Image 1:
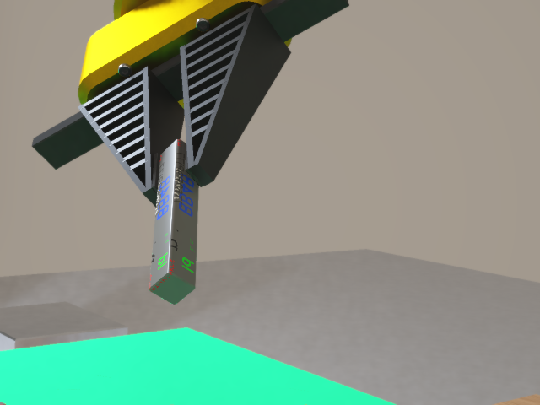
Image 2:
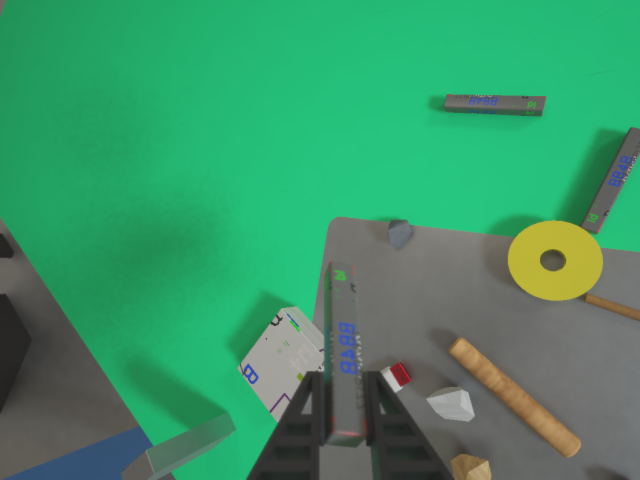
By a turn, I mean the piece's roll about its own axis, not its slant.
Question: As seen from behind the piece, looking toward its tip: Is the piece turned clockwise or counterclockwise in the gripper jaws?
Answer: clockwise
